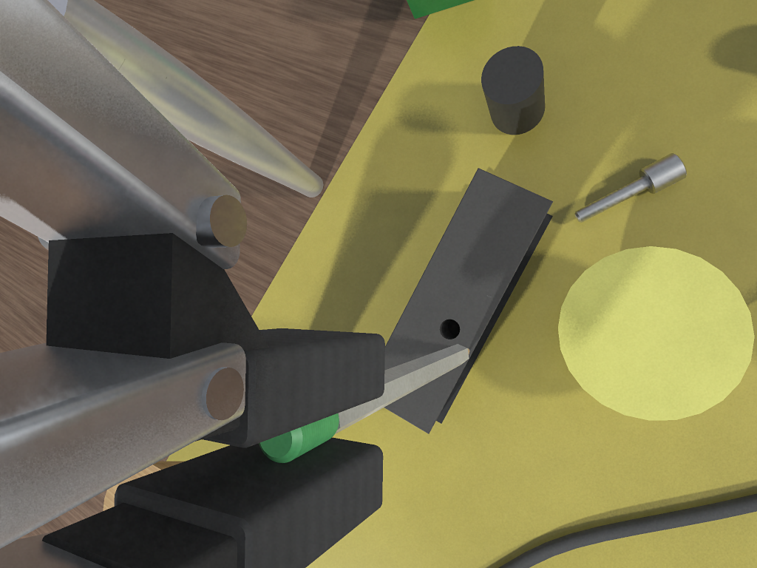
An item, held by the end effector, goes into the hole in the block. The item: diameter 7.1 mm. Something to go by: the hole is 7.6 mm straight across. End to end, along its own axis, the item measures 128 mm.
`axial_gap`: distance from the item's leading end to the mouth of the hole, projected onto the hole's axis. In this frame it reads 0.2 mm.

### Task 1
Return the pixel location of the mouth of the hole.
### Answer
(449, 329)

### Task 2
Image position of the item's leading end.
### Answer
(468, 349)

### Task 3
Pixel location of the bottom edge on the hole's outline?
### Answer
(449, 339)

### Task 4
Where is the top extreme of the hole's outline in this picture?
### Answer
(449, 319)

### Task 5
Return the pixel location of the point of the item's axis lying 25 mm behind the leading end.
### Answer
(453, 357)

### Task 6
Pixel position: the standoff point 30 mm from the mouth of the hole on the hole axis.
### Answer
(441, 332)

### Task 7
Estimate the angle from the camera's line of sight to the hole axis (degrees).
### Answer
5°

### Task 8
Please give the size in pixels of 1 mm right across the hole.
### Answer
2.7

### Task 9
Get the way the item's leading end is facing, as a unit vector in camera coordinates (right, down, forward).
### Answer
[0.37, 0.02, 0.93]

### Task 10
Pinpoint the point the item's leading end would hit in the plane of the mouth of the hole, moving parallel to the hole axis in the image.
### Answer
(469, 349)

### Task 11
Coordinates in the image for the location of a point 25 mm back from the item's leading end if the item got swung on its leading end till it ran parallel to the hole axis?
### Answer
(465, 355)

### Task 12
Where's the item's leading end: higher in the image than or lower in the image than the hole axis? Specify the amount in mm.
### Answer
Lower, 7.5 mm

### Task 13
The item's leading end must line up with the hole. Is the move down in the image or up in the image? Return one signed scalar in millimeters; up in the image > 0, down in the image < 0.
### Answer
+7.5

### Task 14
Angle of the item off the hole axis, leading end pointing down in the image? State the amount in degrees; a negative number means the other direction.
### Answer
-1

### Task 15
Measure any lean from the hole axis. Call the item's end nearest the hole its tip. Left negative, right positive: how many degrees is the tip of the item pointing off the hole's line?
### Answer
9°

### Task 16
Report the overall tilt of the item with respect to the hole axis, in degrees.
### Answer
9°

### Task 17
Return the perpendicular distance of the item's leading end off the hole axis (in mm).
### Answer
10.3 mm
